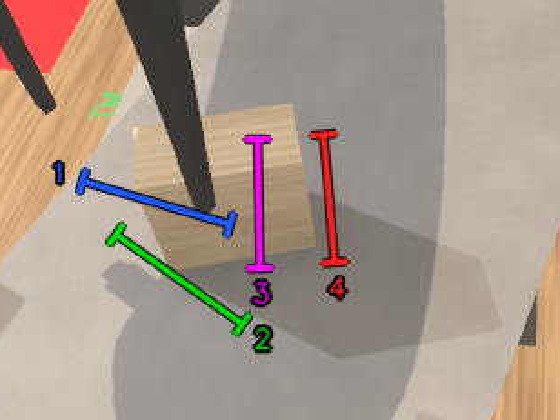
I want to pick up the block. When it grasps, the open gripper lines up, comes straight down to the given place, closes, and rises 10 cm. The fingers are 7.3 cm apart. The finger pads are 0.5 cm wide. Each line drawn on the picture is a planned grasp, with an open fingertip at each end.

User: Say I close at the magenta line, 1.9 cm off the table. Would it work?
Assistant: Yes.
